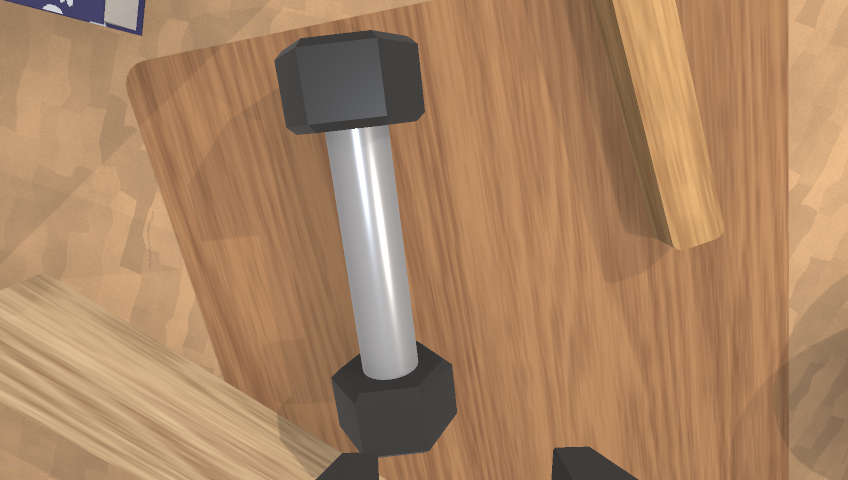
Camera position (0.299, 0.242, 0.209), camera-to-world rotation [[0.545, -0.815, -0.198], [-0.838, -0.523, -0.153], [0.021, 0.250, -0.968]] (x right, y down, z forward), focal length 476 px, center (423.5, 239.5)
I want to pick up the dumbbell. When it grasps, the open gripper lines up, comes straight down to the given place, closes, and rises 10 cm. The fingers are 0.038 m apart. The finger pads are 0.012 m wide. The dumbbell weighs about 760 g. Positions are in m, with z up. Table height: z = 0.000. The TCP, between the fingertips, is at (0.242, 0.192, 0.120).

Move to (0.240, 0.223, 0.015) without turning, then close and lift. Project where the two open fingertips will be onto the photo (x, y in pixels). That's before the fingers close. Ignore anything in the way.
(331, 263) and (421, 261)

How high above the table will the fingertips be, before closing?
0.015 m

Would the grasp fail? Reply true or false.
false

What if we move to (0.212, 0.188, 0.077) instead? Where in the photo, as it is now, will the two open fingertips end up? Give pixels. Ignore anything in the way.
(350, 446) and (468, 443)

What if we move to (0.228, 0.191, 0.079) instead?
(366, 409) and (489, 406)
